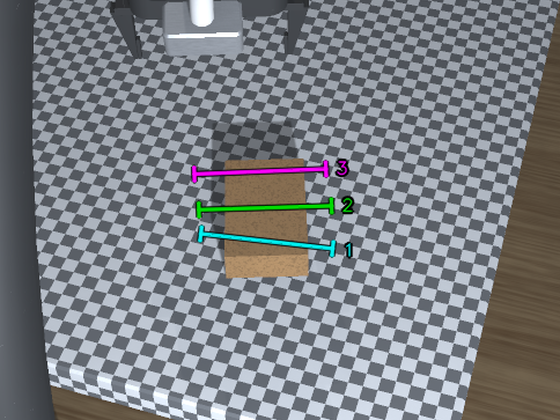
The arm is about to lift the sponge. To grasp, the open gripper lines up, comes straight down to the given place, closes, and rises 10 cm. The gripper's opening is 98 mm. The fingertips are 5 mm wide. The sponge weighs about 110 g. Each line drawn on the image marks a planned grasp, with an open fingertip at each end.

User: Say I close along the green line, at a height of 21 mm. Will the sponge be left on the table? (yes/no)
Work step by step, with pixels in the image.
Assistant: Open fingertips: (198, 209) and (331, 205)
Way in: clear.
The fingers overlap it by 5 mm from their tips.
Width at the pads: 58 mm
Once gripped, the pads press on it head-on.
Weight: about 110 g
Center of mass: (265, 216), 2 mm horizontally from the middle of where it's gripped
The pads can hold that.
Answer: no
